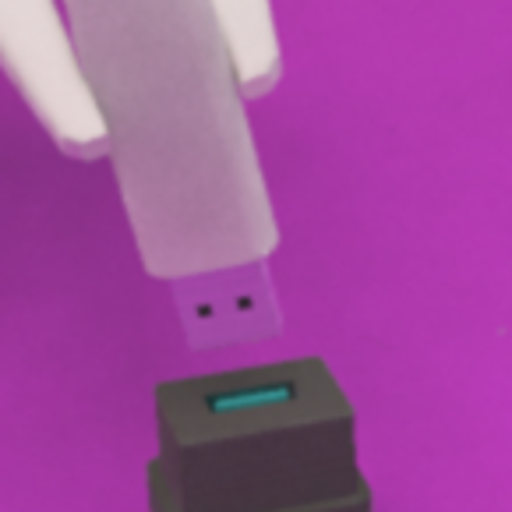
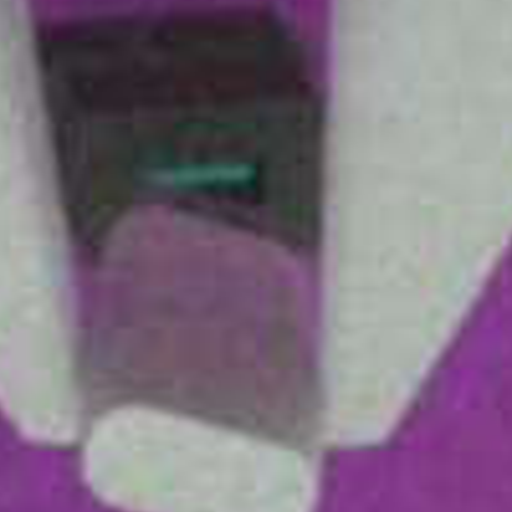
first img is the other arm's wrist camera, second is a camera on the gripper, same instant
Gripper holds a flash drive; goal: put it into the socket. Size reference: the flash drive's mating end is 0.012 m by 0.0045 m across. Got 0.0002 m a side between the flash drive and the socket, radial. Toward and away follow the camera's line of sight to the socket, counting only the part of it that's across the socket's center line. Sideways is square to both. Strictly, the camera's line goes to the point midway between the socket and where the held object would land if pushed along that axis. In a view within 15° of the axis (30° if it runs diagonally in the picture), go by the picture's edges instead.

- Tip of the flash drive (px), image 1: (237, 336)
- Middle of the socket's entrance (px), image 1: (252, 396)
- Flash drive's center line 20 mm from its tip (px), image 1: (196, 199)
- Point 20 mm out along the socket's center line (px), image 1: (246, 261)
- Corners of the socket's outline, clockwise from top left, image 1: (202, 395), (292, 379), (303, 397), (211, 414)
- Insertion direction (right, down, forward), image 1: [0.04, 0.86, 0.51]
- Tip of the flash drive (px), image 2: (206, 217)
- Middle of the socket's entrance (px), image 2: (204, 186)
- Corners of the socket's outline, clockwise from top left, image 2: (139, 167), (267, 157), (266, 204), (140, 215)
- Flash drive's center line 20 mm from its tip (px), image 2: (204, 302)
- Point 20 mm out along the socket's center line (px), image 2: (247, 272)
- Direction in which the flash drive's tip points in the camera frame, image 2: [-0.02, -0.42, 0.91]
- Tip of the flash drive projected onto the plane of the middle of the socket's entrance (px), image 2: (188, 180)
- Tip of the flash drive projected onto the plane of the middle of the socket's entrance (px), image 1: (240, 395)

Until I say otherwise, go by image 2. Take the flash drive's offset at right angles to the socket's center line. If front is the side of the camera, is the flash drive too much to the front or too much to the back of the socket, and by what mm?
Too much to the front, 1.3 mm.

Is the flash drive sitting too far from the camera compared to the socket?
No

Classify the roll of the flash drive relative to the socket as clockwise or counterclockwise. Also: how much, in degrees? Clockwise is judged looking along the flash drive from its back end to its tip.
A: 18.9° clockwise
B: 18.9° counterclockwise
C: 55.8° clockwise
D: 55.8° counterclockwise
A

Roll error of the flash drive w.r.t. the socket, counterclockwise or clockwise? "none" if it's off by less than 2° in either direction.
Clockwise

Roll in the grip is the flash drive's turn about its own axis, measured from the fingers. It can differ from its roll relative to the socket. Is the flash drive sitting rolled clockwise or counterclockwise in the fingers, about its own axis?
Clockwise

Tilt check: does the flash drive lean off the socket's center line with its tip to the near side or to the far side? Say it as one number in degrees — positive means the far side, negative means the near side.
7.6

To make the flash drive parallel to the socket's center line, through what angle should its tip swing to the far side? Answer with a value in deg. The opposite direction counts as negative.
-7.6

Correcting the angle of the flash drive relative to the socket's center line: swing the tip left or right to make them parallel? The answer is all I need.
Left
